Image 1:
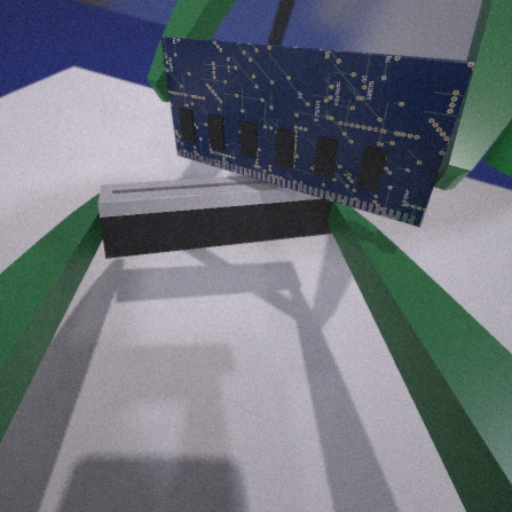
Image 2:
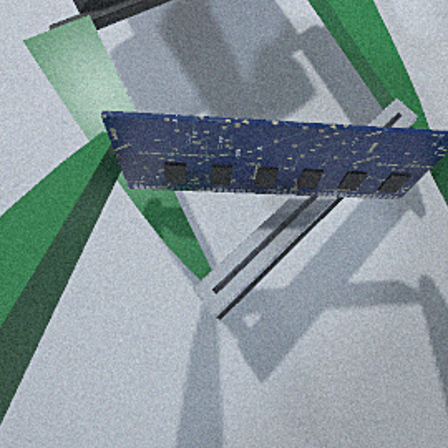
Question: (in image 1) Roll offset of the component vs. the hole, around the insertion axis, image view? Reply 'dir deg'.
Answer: cw 43
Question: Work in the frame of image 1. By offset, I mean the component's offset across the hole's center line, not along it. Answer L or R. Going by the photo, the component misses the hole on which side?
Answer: R
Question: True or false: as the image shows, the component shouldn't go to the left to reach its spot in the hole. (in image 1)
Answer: False
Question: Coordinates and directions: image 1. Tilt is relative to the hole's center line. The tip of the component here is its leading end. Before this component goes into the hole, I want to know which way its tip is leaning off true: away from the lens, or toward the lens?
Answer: Away from the lens
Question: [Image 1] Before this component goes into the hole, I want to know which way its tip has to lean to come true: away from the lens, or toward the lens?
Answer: Toward the lens
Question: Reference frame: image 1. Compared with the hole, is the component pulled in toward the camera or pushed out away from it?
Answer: Pulled in
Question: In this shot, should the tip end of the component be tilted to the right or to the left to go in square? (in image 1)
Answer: It should be tilted to the left.
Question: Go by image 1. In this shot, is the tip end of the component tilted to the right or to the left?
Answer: It's tilted to the right.
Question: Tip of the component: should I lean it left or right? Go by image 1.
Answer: Left.
